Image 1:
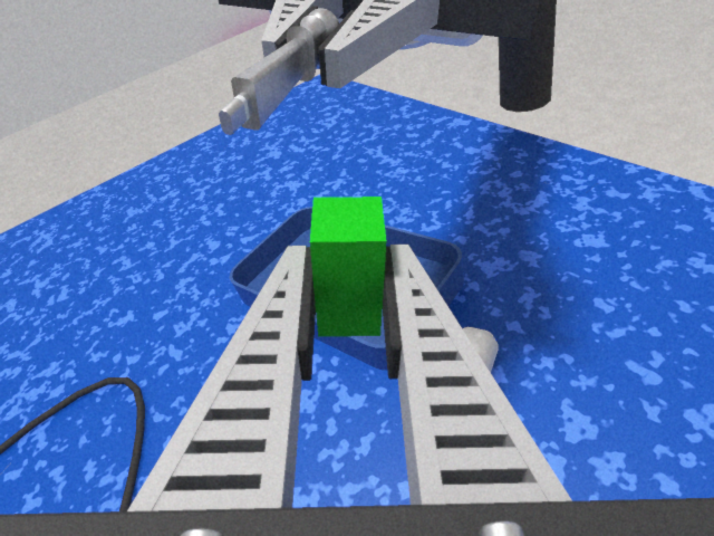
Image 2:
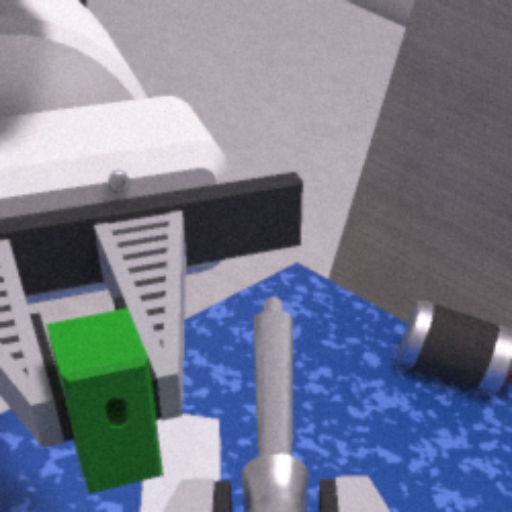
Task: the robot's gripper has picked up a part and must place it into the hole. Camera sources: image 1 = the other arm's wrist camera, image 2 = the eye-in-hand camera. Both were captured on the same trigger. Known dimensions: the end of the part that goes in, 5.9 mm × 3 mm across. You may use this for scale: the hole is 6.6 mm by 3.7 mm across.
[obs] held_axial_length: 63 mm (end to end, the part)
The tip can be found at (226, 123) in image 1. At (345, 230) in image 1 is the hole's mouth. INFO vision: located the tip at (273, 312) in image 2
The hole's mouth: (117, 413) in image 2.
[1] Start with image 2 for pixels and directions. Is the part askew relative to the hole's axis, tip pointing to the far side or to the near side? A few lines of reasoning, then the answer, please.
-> If it were straight, the part would be seen about 40° from end-on
It's seen about 33° from end-on
Its back end leans 40 - 33 = 7° to the near side, so its tip points to the far side
Final answer: far side

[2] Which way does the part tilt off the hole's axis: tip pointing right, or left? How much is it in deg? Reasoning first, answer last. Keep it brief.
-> Tip at (273, 312)
30 mm back along its center line: (274, 439)
If it were straight, that would be at (349, 435)
The difference has a component of 70.5 px left
At about 7.51 px/mm, that's 70.5 / 7.51 = 9.4 mm
Its back end leans asin(9.4 / 30) = 18° that way, so its tip points right
Final answer: 18° right

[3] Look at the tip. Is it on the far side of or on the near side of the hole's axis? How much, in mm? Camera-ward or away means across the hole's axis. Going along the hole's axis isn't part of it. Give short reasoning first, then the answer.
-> Image 2: tip at (273, 312), hole at (117, 413)
Image 1: tip at (226, 123), hole at (345, 230)
Let g be the gap along the axis, d the offset away from image 2's camera, and s the offset to the right in image 2
s ≈ 30.5 mm
In image 2 it looks -7.3 mm out along the axis: 0.66 g + 0.74 d - 0.12 s = -7.3
In image 1 it looks 23.1 mm out along the axis: 0.62 g - 0.75 d + 0.21 s = 23.1
Solving: g = 10.1 mm, d = -13.9 mm
Final answer: 13.9 mm to the near side

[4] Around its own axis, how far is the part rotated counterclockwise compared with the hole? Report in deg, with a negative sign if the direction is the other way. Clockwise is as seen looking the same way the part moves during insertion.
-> 1

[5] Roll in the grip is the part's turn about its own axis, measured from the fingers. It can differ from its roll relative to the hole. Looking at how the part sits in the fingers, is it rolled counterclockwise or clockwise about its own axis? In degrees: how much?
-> 0°
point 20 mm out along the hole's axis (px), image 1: (345, 183)
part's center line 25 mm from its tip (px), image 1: (276, 77)
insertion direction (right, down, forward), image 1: [0.02, 0.68, -0.73]
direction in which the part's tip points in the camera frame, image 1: [-0.31, 0.67, -0.67]
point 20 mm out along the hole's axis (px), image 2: (145, 491)
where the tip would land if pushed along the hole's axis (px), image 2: (252, 279)
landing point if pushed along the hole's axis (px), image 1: (216, 145)
